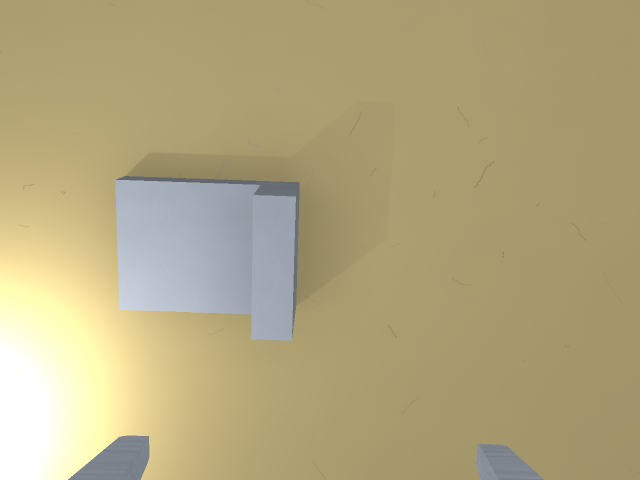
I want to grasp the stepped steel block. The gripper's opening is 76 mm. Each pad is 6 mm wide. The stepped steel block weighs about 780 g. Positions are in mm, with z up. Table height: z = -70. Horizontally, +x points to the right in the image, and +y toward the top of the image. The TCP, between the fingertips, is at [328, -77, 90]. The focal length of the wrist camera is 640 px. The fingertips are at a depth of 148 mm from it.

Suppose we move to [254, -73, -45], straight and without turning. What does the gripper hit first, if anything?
The stepped steel block

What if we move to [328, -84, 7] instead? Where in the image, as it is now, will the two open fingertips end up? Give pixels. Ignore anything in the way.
[210, 343] and [421, 348]

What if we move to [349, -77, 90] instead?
[239, 446] and [566, 454]
